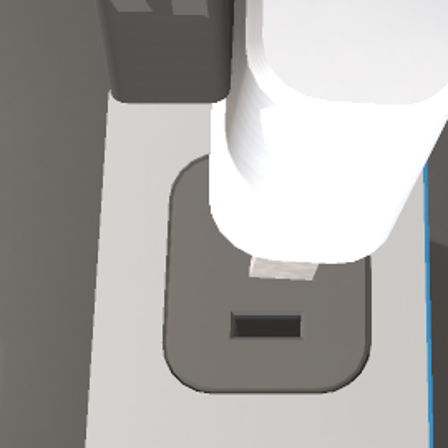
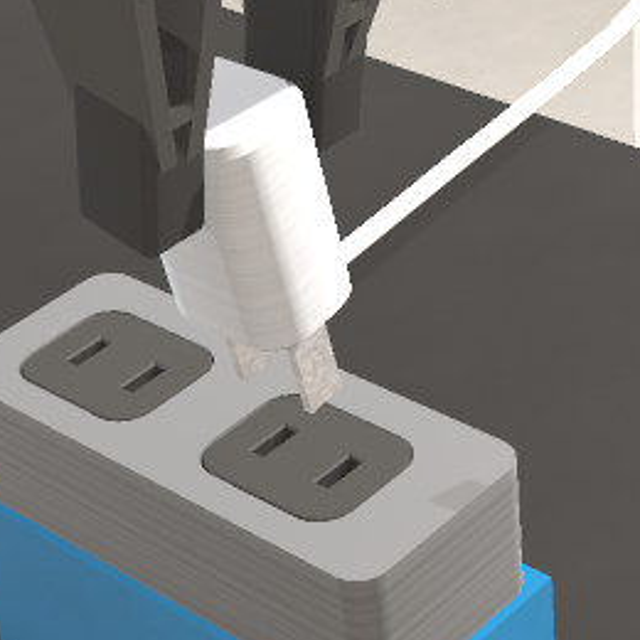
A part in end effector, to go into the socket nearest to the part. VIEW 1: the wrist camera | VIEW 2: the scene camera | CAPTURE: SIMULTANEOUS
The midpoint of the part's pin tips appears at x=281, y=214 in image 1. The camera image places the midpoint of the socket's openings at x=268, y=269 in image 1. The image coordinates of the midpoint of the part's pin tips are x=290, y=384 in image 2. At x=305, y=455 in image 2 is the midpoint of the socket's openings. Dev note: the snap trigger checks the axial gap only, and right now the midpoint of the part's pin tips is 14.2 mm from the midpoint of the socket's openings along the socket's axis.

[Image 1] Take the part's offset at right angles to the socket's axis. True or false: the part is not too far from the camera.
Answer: False
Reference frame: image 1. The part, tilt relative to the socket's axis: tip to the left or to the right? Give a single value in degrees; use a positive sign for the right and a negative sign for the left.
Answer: -9.2
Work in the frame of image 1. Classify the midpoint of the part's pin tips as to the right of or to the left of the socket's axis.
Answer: Right
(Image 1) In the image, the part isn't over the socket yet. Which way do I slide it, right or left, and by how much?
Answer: Left, 2.0 mm
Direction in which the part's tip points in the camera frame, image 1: [-0.16, 0.45, 0.88]
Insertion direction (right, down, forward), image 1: [0.00, 0.44, 0.90]
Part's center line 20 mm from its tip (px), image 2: x=257, y=275
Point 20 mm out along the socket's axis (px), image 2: x=290, y=341
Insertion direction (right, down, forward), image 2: [0.11, 0.79, 0.60]
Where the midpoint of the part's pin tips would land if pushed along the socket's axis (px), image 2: x=301, y=463
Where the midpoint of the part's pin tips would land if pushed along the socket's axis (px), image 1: x=285, y=262
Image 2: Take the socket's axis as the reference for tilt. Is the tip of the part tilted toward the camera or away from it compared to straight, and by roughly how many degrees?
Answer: Away from the camera, 6.6°
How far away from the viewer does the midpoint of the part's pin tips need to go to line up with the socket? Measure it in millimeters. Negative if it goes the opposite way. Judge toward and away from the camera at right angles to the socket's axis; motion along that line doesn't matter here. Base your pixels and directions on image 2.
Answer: 1.9
